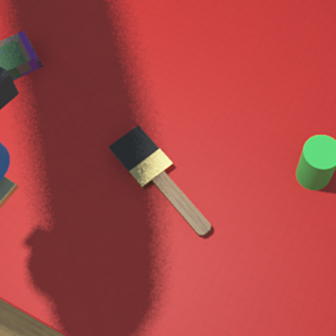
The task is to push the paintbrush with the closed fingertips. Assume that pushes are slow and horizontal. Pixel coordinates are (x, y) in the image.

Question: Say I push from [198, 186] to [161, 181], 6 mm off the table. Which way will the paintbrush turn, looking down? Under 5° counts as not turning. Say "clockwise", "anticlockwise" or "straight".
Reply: clockwise
